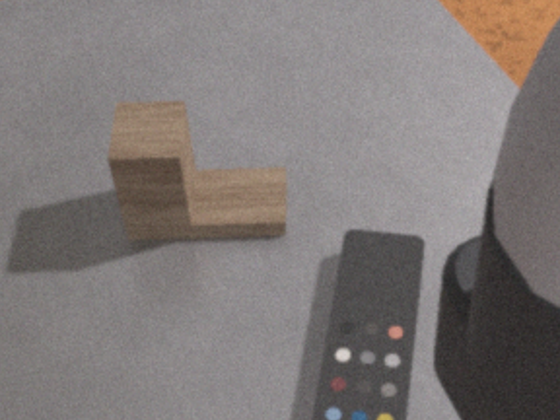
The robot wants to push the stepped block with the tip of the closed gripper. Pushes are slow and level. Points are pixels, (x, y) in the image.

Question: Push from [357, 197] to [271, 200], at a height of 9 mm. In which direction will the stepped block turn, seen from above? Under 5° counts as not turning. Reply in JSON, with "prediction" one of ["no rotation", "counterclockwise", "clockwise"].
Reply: {"prediction": "no rotation"}
